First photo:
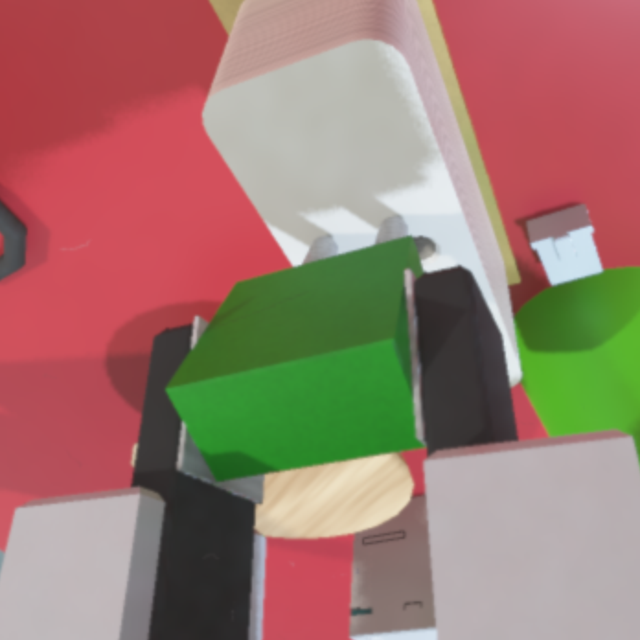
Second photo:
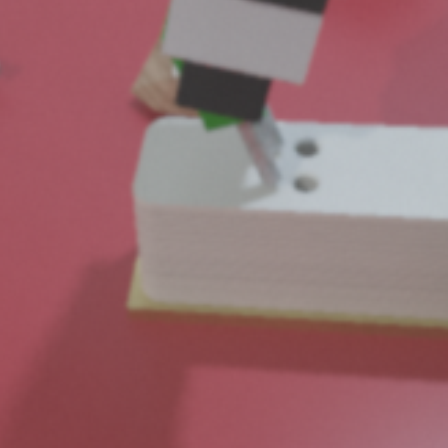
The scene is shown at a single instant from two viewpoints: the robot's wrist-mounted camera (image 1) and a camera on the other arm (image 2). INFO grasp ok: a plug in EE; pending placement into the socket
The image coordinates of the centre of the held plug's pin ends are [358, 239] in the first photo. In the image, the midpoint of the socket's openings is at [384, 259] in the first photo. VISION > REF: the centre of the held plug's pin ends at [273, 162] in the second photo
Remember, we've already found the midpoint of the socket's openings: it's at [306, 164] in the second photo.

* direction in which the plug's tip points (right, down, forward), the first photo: [0.18, -0.44, 0.88]
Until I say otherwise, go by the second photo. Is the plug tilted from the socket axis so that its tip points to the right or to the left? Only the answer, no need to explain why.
right
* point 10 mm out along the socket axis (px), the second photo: [307, 129]
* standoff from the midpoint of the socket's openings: 1.7 mm
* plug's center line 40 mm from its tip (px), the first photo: [307, 386]
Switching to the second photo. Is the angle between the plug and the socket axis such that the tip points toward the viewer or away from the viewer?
toward
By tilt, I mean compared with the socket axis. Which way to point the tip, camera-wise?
Away from the camera.
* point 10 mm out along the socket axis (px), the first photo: [383, 304]
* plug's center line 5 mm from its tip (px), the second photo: [266, 145]
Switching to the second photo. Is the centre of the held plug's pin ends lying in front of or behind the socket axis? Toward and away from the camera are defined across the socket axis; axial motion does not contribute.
in front
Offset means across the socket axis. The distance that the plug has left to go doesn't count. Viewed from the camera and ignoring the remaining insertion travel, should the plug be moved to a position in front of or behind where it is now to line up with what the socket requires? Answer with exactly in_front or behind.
behind
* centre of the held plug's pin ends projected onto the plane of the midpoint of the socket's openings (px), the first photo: [358, 232]
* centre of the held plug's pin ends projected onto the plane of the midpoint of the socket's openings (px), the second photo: [273, 168]
